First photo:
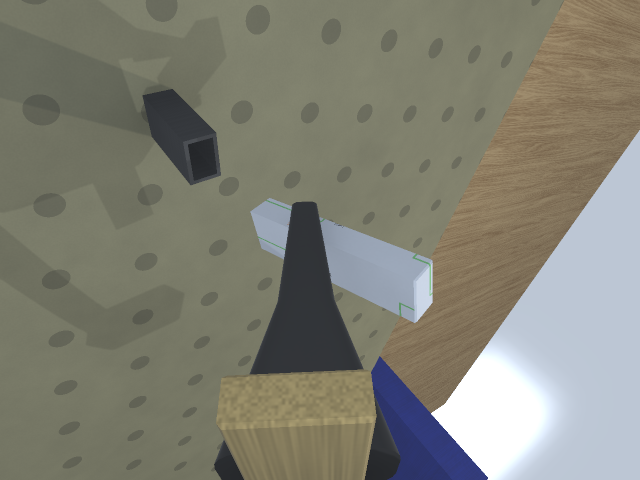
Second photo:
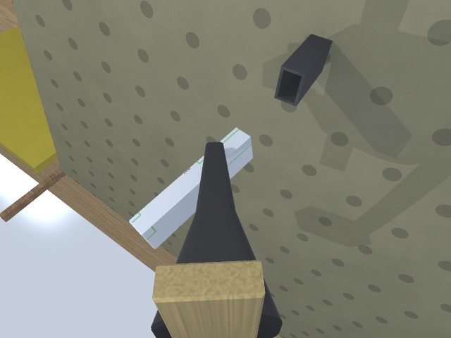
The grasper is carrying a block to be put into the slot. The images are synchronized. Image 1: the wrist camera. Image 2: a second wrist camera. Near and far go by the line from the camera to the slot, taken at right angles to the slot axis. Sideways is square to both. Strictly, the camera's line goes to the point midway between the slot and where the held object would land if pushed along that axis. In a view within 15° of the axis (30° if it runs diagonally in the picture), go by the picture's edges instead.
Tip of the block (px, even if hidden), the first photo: (264, 223)
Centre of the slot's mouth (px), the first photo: (203, 159)
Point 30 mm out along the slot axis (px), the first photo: (236, 197)
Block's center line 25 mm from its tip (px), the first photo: (317, 246)
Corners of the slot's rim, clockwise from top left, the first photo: (187, 144), (212, 137), (217, 173), (193, 181)
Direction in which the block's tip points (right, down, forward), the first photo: [-0.75, -0.32, 0.58]
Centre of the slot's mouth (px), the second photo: (288, 86)
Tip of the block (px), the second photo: (245, 142)
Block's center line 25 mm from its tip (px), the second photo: (208, 175)
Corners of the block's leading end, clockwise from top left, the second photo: (237, 127), (250, 136), (252, 156), (240, 148)
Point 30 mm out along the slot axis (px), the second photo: (266, 114)
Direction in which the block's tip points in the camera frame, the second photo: [0.70, -0.64, 0.32]
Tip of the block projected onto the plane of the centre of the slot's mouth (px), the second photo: (287, 90)
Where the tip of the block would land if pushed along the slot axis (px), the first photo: (202, 154)

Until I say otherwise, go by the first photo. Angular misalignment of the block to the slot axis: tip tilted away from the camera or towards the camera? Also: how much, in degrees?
Away, 5°

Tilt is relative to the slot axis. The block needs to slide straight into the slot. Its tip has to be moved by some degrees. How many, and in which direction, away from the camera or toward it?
5 degrees, toward the camera.

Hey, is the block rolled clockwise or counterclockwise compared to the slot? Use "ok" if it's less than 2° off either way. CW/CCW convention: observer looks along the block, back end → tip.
Counterclockwise

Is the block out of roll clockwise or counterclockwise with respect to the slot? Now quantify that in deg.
Counterclockwise, 6°

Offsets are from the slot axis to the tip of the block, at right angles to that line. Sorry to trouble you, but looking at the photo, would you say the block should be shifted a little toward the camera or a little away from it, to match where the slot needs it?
away

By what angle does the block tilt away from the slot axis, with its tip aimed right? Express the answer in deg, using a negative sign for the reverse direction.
-18

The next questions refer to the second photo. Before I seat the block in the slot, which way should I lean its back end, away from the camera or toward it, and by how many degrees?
Toward the camera, by 17 degrees.

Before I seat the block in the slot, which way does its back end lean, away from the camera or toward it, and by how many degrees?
Away from the camera, by 17 degrees.
